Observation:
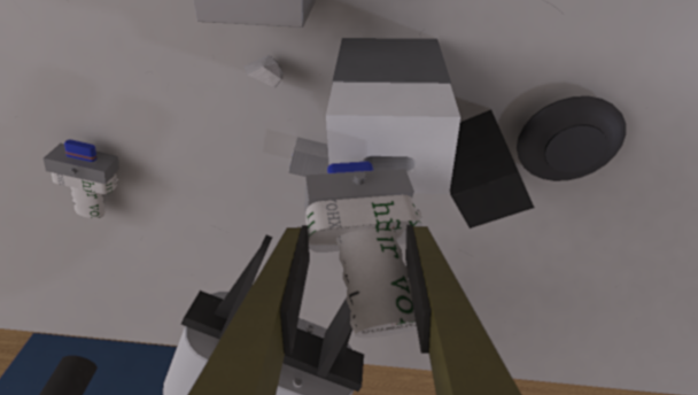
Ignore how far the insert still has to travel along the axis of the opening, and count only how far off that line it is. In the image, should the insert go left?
No
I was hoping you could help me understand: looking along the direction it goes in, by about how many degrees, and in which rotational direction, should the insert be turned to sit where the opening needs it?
6° counterclockwise
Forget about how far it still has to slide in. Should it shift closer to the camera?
No
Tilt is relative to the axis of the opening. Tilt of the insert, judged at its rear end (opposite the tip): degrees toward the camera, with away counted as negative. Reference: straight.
-7°
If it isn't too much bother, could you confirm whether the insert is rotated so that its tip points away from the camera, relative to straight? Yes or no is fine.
No
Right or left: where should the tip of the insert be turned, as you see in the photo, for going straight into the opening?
right
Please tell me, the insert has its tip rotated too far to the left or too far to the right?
Too far to the left.
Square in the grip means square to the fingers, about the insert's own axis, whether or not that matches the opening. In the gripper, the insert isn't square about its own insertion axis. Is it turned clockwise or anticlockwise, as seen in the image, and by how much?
clockwise, 7°
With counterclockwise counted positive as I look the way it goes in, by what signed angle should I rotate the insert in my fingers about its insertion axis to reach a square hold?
7°
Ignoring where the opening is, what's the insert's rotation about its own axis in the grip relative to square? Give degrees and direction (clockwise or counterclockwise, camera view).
7° clockwise
